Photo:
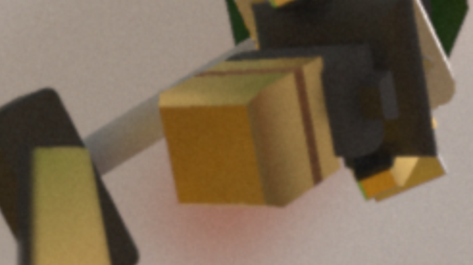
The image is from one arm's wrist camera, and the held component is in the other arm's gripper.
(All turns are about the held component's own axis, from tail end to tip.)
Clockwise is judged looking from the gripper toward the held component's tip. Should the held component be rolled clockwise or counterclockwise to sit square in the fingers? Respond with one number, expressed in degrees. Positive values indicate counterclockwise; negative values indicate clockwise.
-15
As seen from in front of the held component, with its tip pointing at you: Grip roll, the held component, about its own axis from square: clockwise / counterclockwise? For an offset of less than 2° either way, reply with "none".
Clockwise
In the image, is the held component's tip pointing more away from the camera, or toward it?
Toward
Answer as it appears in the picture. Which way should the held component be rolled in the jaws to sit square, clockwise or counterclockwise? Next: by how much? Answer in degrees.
Counterclockwise, 15°
